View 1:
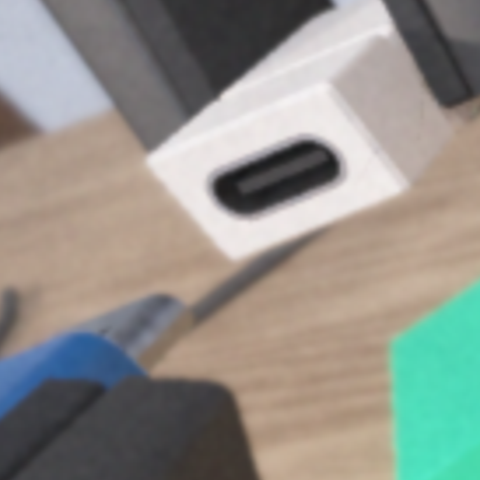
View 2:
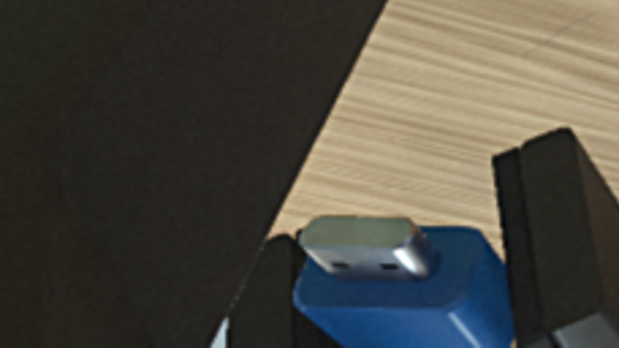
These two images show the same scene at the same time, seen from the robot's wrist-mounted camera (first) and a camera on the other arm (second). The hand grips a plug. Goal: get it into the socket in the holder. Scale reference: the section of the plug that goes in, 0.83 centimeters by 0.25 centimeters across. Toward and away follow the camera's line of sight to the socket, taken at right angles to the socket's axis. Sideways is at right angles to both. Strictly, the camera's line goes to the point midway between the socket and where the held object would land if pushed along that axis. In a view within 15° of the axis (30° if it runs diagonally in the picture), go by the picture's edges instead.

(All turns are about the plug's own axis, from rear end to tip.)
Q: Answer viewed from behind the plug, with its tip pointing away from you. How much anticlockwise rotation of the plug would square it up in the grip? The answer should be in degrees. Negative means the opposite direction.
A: -25
